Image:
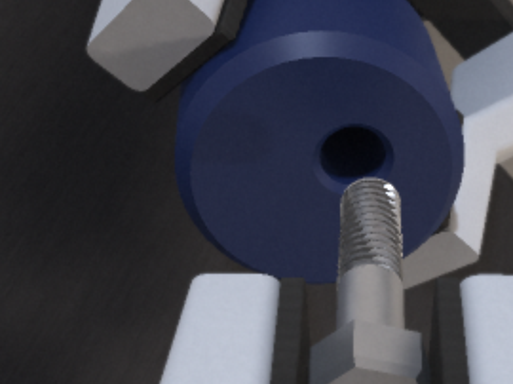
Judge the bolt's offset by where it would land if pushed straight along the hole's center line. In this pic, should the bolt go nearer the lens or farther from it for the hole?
Farther

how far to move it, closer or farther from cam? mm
farther, 1.4 mm

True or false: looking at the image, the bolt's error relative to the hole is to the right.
True

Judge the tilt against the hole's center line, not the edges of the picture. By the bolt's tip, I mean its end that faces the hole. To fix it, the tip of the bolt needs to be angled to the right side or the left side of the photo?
It needs to be angled to the left side.

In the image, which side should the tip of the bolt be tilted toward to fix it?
Left
